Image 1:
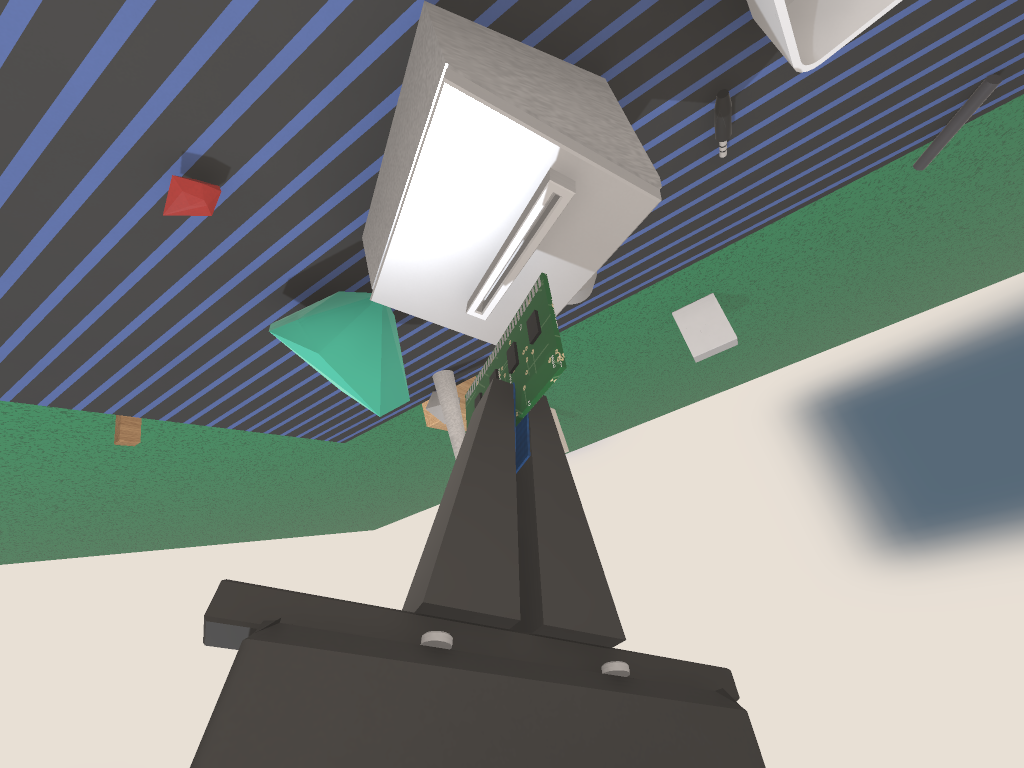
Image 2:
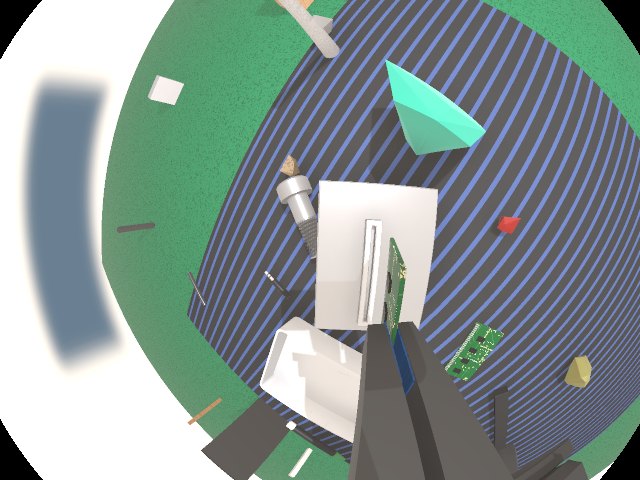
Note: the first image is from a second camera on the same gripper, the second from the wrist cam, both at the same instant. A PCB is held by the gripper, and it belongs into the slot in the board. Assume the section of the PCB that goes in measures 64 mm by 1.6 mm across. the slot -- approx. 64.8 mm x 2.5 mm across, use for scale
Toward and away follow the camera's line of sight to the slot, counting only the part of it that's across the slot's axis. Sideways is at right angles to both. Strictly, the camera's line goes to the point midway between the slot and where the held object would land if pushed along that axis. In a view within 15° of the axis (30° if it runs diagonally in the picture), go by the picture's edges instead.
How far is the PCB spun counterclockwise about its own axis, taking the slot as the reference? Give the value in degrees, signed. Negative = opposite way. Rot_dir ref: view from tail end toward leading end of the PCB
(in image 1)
2
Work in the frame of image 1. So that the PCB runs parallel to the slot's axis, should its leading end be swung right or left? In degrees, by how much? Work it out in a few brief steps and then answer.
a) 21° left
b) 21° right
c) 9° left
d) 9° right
Leading end at (499, 343)
10 mm back along its center line: (502, 367)
If it were straight, that would be at (496, 367)
The difference has a component of 5.1 px right
At about 3.12 px/mm, that's 5.1 / 3.12 = 1.6 mm
Its tail end leans asin(1.6 / 10) = 9° that way, so its leading end points left
=> d
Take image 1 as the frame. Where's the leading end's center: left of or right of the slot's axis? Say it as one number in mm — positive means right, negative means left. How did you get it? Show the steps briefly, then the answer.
Leading end at (499, 343), slot at (512, 263)
Gap along the axis ≈ 38.7 mm
Pushed straight in, it lands at (508, 263)
Its miss has a component of 4.1 px left
Scale that way ≈ 2.63 px/mm
Offset = 4.1 / 2.63 = 1.6 mm
=> -1.6
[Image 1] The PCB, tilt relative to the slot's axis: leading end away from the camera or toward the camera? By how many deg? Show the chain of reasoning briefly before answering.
If it were straight, the PCB would be seen about 52° from end-on
It's seen about 50° from end-on
Its tail end leans 52 - 50 = 2° toward the camera, so its leading end points away from the camera
=> away, 2°
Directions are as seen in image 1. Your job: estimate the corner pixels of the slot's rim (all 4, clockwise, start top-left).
(553, 195), (559, 198), (481, 313), (476, 311)
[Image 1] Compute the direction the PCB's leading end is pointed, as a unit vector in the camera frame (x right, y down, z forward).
[-0.10, -0.81, 0.57]
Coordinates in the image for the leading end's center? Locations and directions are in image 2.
(385, 303)
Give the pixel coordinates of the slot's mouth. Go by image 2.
(370, 277)
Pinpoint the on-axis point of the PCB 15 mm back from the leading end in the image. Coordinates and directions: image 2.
(387, 321)
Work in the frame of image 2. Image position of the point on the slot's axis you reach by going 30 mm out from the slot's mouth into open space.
(378, 297)
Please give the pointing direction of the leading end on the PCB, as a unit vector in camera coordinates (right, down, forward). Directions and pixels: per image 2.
[0.19, -0.27, 0.94]
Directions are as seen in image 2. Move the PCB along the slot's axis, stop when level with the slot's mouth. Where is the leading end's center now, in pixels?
(372, 276)
